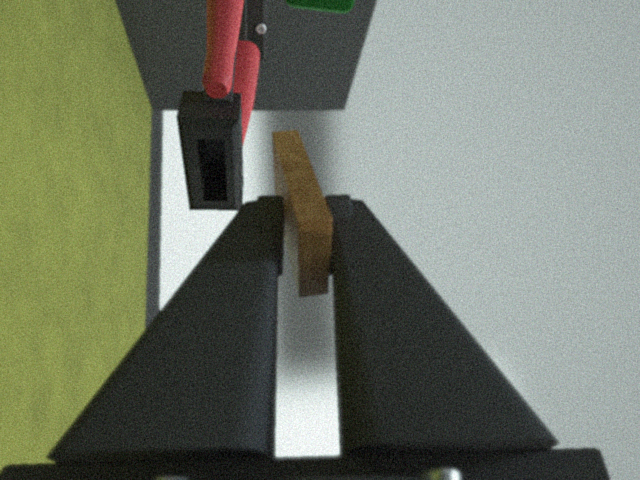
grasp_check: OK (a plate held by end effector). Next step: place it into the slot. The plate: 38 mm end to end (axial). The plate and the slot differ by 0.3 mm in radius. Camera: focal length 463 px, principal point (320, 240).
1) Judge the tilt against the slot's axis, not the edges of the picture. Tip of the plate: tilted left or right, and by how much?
Left by 6°
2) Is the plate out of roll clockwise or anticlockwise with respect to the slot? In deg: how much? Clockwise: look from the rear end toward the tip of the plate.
Anticlockwise, 3 deg
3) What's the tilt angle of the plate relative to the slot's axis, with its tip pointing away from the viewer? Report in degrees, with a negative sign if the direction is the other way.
6
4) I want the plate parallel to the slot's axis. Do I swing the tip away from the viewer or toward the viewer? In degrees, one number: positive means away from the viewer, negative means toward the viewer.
-6
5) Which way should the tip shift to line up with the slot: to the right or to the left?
Left
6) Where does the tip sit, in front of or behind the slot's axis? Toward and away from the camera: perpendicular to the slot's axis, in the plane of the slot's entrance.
In front
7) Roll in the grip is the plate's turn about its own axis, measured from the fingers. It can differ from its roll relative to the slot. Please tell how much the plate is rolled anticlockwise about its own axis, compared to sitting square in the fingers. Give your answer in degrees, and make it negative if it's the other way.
-1
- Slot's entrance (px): (213, 172)
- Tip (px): (285, 166)
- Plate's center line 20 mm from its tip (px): (299, 210)
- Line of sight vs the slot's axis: 37 deg
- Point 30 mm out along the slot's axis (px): (203, 247)
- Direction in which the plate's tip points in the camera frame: [-0.21, -0.62, 0.75]
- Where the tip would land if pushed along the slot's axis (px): (285, 150)
